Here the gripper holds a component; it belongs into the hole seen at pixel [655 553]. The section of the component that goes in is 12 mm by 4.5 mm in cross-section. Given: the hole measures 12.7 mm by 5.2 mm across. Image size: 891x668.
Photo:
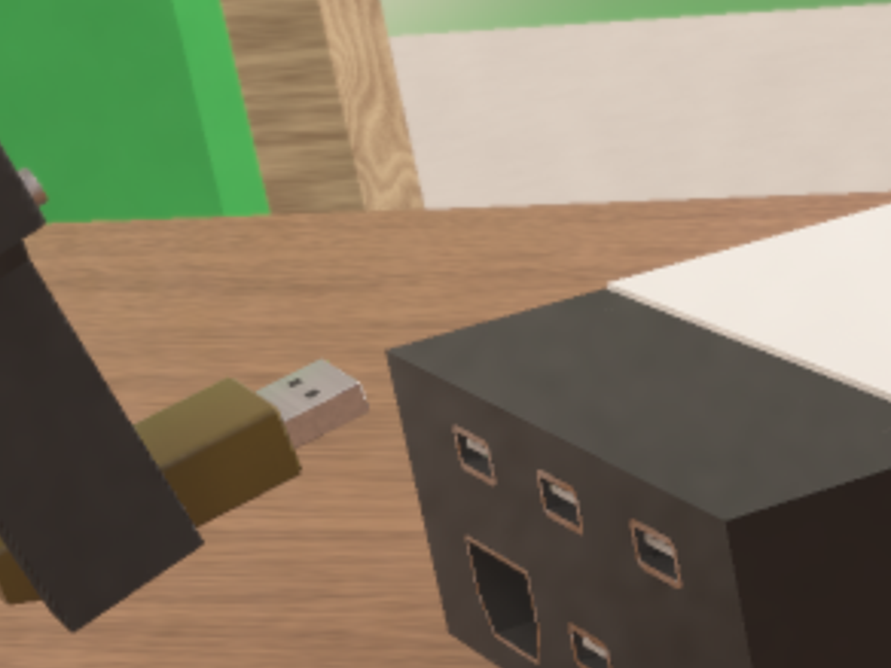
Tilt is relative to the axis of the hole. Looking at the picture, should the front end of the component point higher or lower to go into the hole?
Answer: lower

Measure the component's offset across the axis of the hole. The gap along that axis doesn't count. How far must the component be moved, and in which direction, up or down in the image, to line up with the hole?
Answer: 33.6 mm down
